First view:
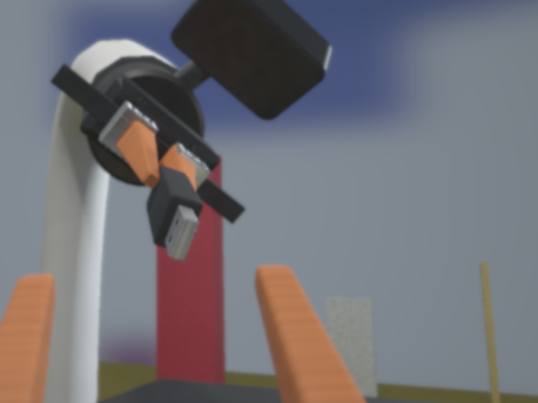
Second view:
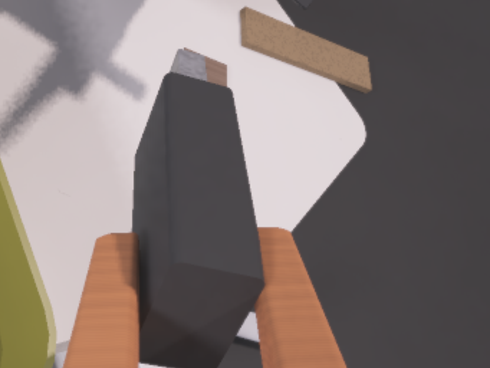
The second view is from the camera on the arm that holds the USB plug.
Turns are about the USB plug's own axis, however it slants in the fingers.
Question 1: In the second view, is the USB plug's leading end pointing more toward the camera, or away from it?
Away
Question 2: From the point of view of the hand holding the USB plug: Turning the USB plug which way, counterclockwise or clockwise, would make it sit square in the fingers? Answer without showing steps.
Counterclockwise
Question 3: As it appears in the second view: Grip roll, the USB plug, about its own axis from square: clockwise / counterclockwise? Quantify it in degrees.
19° clockwise
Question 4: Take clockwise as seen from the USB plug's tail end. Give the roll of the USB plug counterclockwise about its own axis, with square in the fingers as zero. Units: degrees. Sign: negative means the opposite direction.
-19
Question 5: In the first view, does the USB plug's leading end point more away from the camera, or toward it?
Toward
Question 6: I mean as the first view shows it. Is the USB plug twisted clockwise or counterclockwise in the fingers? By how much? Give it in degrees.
19° counterclockwise
